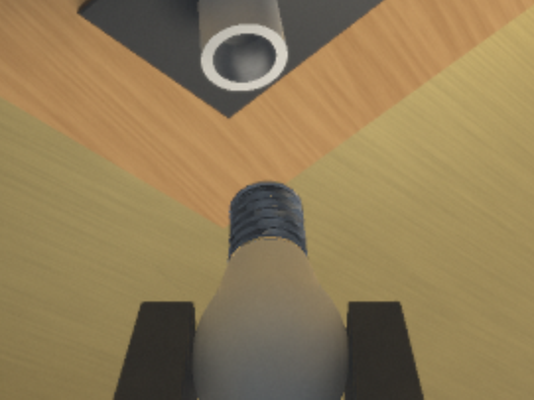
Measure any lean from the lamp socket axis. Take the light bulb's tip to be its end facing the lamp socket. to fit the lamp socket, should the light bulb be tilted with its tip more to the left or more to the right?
left
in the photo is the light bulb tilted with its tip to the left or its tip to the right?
right
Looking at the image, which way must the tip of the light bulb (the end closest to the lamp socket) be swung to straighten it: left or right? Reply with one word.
left
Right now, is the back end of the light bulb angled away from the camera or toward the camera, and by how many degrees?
Toward the camera, 7 degrees
